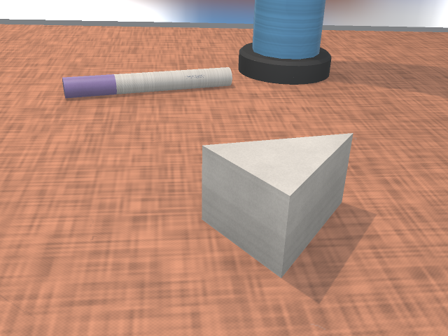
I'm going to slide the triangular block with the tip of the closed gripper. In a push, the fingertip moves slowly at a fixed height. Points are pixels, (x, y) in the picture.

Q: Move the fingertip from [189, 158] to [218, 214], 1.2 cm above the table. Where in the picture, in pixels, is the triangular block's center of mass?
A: [279, 194]

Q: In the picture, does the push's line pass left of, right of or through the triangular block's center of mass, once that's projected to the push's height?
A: Left of it

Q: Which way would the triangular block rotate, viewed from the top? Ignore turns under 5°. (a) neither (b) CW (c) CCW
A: c
